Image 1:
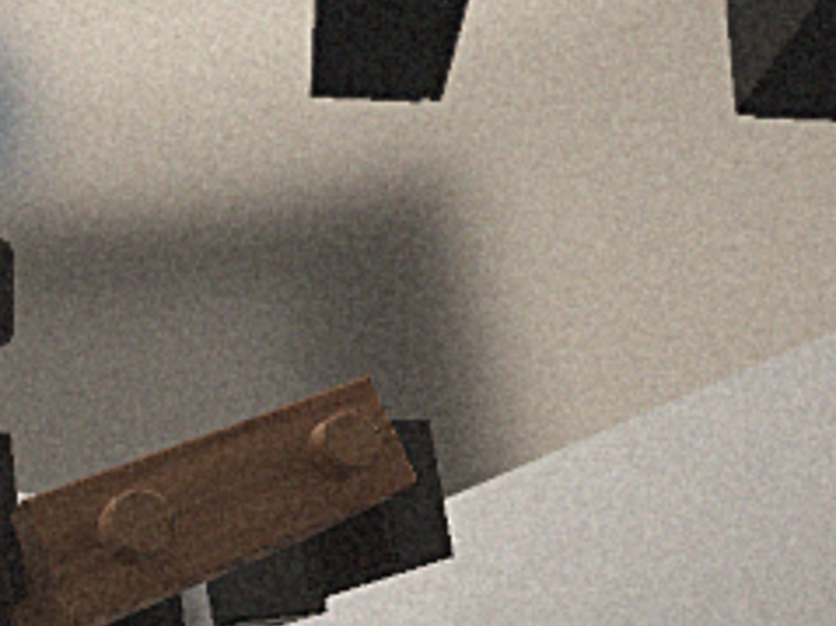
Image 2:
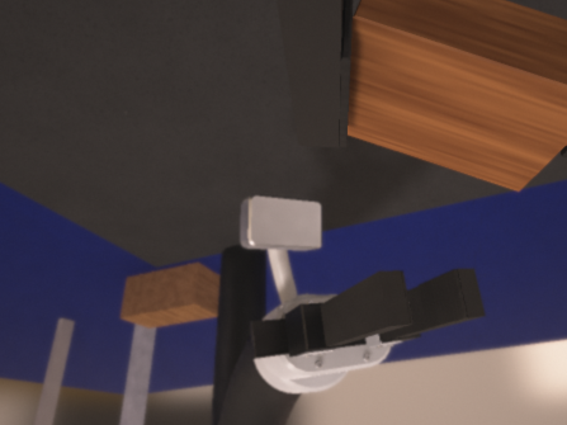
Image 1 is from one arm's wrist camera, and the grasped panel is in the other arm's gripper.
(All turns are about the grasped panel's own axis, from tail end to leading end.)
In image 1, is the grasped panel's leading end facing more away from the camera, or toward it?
Toward

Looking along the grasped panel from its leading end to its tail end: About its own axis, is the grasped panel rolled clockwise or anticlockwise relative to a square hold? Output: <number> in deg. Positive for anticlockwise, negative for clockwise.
+16
